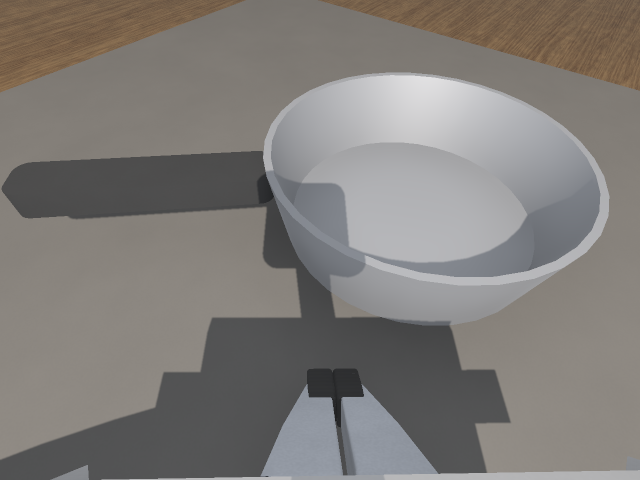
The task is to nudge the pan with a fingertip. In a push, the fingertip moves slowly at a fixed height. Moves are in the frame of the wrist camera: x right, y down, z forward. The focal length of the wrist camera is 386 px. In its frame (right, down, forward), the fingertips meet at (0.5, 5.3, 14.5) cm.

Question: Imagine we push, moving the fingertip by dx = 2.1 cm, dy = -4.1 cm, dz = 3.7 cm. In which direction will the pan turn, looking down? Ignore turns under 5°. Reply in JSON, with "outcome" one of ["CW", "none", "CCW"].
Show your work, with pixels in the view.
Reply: The push goes from (332, 381) to (374, 265).
In the view, it goes mostly up.
The center of mass is at (401, 196). Projected to the push's height, it's at (399, 205).
The push's line passes through the center of mass.
Pushing up, through the center of mass, slides it with almost no turn.
Answer: {"outcome": "none"}

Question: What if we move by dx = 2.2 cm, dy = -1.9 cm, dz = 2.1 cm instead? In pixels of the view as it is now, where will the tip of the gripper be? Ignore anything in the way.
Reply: (382, 318)

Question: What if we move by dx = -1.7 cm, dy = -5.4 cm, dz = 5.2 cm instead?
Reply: (296, 239)
